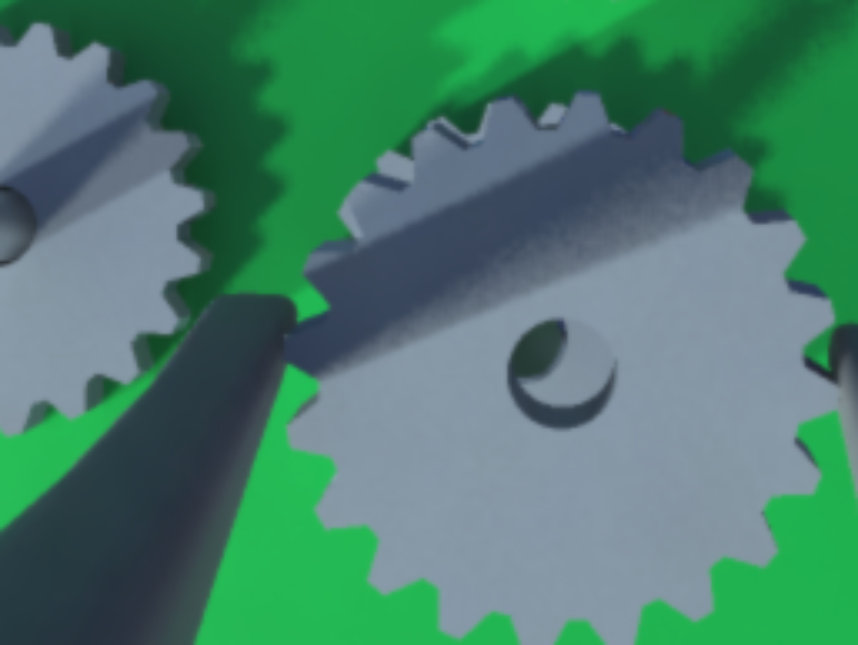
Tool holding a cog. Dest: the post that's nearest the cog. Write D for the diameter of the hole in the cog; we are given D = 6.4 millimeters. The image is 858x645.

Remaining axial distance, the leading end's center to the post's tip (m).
Hard to tell when looking along the axis: roughly 0.000 to 0.015 m. A side view would settle it.
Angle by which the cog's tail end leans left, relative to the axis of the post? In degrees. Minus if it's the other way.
+2
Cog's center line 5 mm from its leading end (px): [562, 367]
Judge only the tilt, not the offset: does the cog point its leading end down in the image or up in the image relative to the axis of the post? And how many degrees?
Up, 4 degrees
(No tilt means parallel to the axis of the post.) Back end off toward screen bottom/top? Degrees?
Toward screen bottom, 4°
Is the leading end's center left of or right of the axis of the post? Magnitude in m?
Right, 0.002 m
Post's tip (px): [522, 339]
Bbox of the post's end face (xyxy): [478, 293, 567, 384]
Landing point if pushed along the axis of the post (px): [562, 350]
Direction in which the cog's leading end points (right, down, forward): [-0.03, 0.05, 1.00]
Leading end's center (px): [563, 354]
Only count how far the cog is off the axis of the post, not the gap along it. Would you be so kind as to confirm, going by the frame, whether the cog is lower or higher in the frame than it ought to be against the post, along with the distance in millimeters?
Lower, 1 mm
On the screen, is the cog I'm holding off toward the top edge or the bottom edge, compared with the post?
bottom
